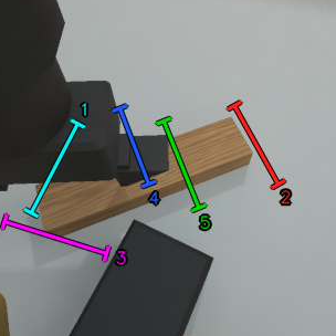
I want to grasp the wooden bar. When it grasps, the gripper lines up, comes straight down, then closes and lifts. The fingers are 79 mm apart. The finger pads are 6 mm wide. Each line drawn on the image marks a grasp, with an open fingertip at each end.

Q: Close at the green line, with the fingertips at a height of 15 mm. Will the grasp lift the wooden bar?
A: Yes
